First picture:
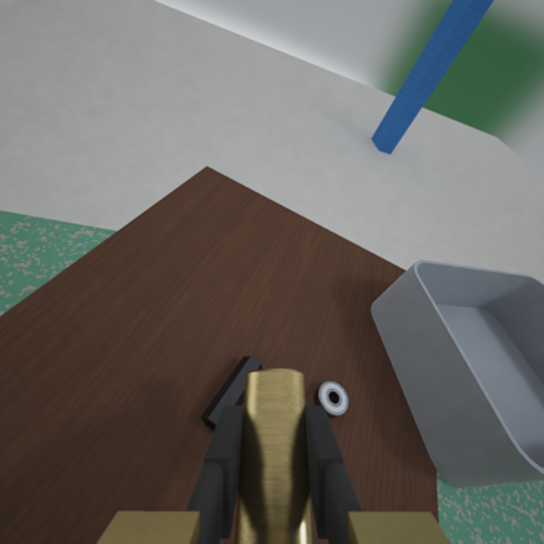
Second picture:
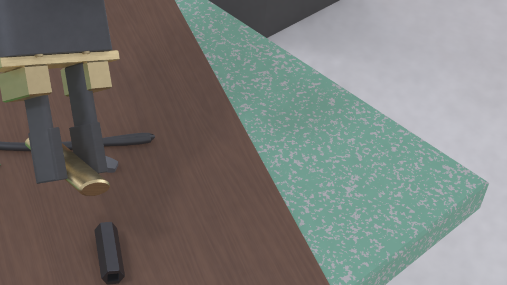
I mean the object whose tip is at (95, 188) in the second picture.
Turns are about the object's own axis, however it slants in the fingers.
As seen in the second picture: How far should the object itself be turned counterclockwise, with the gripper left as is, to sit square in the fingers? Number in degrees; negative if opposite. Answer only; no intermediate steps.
6
